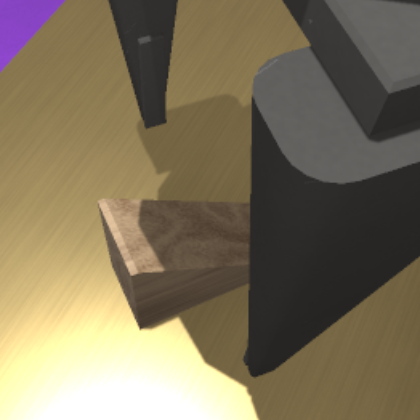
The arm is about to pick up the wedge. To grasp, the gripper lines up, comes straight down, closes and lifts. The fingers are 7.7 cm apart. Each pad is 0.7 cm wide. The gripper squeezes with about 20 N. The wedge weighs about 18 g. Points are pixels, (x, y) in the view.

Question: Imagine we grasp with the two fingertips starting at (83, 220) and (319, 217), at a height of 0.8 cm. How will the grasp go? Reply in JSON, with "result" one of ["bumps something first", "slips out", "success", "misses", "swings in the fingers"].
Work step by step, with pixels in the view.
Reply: Way in: clear.
The fingers overlap it by 1.7 cm from their tips.
They meet a corner or a slope.
That's too steep for friction to hold.
Answer: {"result": "slips out"}
